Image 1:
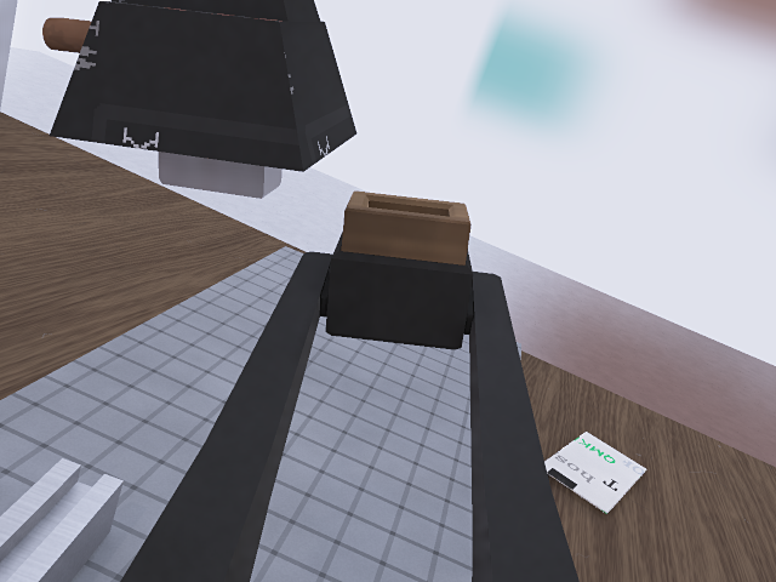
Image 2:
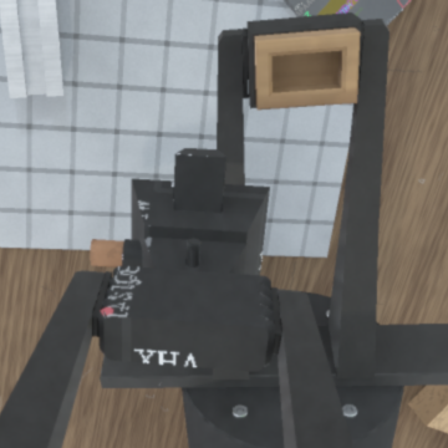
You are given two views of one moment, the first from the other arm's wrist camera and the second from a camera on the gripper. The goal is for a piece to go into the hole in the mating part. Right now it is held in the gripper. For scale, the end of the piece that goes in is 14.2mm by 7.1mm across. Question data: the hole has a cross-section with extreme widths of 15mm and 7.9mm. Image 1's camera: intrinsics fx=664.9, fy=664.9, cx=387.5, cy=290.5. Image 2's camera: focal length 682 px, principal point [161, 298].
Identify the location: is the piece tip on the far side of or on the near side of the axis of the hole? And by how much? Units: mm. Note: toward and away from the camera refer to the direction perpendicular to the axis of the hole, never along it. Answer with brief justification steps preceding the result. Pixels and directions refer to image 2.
Image 2: tip at [198, 226], hole at [307, 72]
Image 1: tip at [221, 185], hole at [409, 205]
Let g be the gap along the axis, d the offset away from image 2's camera, and s the offset to the right in image 2
s ≈ -26.5 mm
In image 2 it looks 18.6 mm out along the axis: 0.2 g + 0.89 d + 0.4 s = 18.6
In image 1 it looks -0.3 mm out along the axis: 0.97 g - 0.23 d + 0.01 s = -0.3
Solving: g = 7.4 mm, d = 31.2 mm
So: Far side, 31.2 mm
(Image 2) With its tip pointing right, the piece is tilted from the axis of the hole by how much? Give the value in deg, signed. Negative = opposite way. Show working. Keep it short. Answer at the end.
Tip at [198, 226]
30 mm back along its center line: [191, 290]
If it were straight, that would be at [191, 285]
The difference has a component of 0.7 px left
At about 5.06 px/mm, that's 0.7 / 5.06 = 0.1 mm
Its rear end leans asin(0.1 / 30) = 0° that way
So: 0
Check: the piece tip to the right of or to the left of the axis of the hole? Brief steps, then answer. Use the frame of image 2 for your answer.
Tip at [198, 226], hole at [307, 72]
Gap along the axis ≈ 7.3 mm
Pushed straight in, it lands at [199, 215]
Its miss has a component of 115.8 px left
Scale that way ≈ 4.38 px/mm
Offset = 115.8 / 4.38 = 26.4 mm
So: Left
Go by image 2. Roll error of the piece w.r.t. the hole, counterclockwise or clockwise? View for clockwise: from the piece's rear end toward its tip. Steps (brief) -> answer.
Across its tip, its midline runs from [169, 224] to [227, 228]
Matched to the hole, that would run from [170, 228] to [227, 225]
So it's rolled about 7° clockwise
So: Clockwise
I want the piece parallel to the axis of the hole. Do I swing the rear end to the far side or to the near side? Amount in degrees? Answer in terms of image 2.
Near side, 2°
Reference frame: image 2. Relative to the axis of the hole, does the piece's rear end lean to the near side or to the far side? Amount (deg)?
Far side, 2°
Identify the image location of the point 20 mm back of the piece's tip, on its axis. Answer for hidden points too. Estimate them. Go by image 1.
[222, 25]
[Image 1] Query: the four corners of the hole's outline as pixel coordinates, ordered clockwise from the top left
[369, 196], [449, 205], [450, 215], [366, 205]
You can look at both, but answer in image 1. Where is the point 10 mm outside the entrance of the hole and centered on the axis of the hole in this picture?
[415, 150]
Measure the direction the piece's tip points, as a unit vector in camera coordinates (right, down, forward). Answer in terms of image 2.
[0.10, -0.51, 0.86]
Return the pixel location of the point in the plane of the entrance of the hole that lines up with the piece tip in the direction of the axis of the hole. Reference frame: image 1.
[220, 238]
